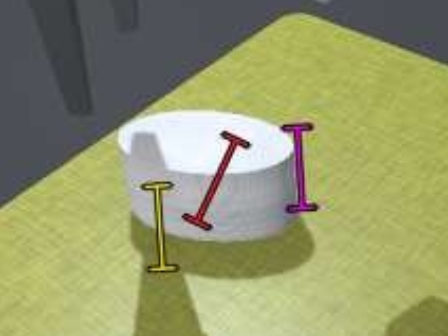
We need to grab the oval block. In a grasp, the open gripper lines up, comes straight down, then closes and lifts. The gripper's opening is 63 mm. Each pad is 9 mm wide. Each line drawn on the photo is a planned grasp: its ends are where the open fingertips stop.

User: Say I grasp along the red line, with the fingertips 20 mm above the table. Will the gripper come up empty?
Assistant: No
